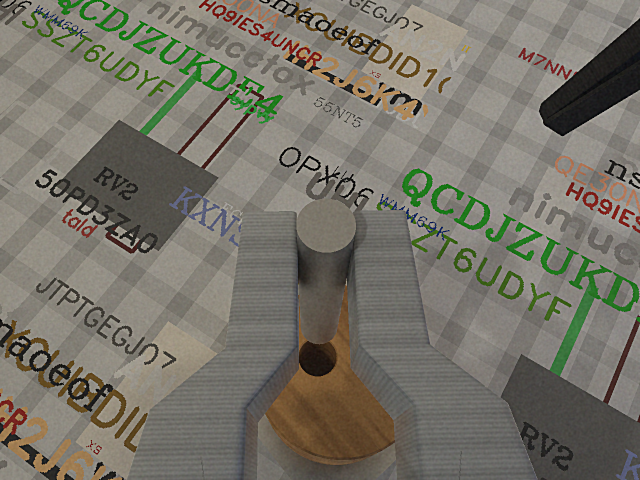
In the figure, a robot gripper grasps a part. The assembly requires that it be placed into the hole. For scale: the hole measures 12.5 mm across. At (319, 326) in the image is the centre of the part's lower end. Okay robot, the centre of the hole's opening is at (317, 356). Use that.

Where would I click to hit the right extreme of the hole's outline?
(336, 356)

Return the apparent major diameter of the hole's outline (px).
38 px

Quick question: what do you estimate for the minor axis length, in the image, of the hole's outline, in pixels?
38 px

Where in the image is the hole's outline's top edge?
(317, 337)

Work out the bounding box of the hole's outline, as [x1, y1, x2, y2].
[298, 337, 336, 376]

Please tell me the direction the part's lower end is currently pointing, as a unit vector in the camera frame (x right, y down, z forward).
[-0.02, 0.41, 0.91]

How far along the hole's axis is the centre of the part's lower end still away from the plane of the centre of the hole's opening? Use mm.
Can't tell exactly when looking along the axis: probably 23 to 43 mm. A side view would settle it.

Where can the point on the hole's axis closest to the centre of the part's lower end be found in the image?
(320, 327)

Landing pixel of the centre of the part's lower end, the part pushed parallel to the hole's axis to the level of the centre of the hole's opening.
(316, 355)

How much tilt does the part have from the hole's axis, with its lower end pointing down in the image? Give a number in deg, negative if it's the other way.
0

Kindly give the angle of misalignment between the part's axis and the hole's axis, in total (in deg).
0°
